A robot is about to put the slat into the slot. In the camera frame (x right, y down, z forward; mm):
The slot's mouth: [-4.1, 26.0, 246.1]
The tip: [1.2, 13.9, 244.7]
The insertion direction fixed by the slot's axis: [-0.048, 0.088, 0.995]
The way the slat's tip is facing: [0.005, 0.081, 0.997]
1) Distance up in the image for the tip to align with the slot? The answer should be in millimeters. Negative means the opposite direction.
-12.0
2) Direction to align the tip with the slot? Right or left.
Left
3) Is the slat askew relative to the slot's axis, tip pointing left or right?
Right
